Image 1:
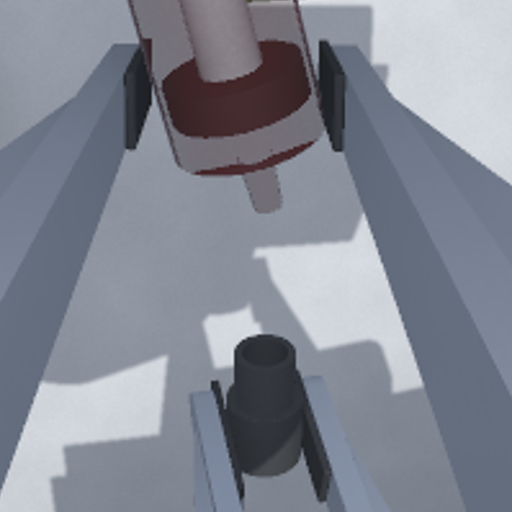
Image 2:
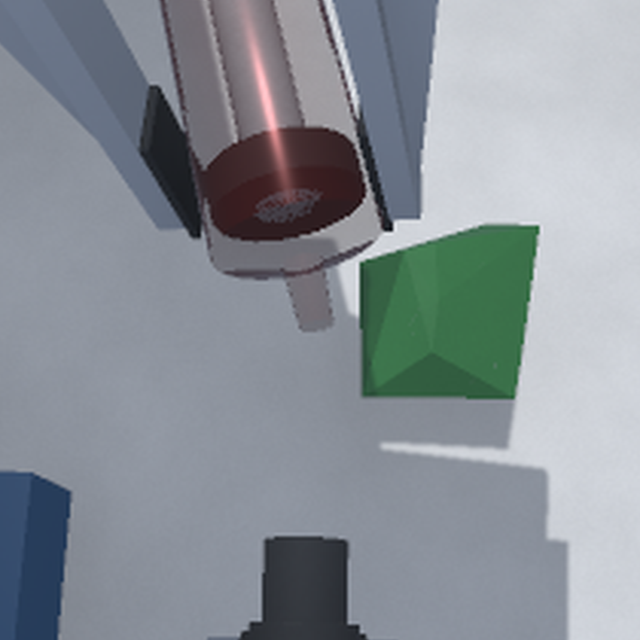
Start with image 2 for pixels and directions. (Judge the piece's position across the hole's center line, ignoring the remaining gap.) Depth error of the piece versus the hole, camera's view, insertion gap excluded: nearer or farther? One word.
farther
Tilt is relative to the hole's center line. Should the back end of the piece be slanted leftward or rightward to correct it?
It should be slanted rightward.
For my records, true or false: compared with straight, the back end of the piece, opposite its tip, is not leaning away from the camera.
False
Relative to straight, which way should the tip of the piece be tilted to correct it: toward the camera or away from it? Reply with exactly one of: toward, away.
away
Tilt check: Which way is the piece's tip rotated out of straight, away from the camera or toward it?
The tip is rotated 3° toward the camera.
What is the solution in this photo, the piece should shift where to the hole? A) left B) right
A
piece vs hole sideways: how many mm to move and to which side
0.7 mm, left
